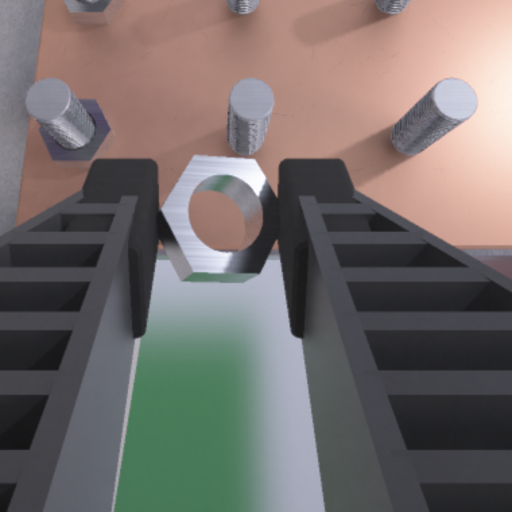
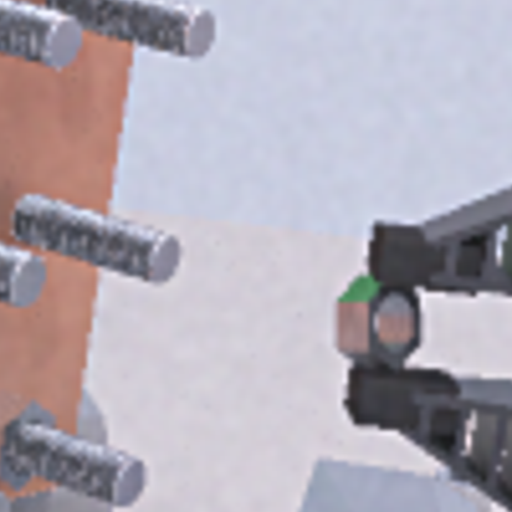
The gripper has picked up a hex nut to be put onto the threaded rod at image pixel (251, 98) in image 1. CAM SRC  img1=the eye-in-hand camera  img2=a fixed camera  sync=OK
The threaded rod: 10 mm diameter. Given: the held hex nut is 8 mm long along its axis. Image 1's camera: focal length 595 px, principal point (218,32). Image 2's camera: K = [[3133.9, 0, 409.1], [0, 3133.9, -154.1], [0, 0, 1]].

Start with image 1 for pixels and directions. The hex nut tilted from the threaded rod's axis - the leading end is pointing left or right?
Left
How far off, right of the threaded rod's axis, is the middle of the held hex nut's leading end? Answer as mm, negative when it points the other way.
-8.3
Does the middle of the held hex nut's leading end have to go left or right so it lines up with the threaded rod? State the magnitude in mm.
Right, 8.3 mm
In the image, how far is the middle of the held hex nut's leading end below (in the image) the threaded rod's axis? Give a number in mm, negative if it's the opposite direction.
+28.9
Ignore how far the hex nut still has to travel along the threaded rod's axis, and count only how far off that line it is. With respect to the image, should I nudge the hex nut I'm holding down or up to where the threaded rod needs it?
up
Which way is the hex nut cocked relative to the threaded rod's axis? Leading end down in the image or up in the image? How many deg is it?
Down, 7°
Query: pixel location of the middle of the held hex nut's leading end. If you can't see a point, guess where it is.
(211,226)
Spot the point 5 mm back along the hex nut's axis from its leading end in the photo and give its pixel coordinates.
(219,218)
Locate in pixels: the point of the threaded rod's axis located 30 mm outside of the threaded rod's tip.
(260,44)
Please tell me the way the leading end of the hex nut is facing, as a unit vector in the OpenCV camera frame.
[-0.26, 0.50, 0.83]
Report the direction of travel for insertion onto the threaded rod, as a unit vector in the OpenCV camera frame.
[0.00, 0.40, 0.91]
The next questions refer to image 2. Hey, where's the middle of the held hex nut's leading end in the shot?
(361,322)
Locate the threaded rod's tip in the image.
(166,260)
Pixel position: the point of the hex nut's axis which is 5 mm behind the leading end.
(381,322)
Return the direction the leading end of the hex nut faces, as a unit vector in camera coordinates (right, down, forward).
[-0.77, 0.09, 0.63]
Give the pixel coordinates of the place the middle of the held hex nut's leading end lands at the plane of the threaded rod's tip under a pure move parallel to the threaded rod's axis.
(247,287)
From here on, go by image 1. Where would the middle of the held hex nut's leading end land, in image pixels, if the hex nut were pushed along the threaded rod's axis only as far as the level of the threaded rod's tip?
(212,241)
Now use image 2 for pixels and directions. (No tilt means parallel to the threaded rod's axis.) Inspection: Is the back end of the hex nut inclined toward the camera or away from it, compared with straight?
The back end is inclined 11° toward the camera.
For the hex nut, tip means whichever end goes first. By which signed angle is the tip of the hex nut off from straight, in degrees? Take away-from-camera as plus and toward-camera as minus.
+11°
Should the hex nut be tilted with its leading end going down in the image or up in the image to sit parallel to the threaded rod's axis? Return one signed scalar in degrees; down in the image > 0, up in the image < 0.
-13
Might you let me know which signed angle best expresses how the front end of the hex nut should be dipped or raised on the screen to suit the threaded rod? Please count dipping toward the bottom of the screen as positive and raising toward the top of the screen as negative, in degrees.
-13°
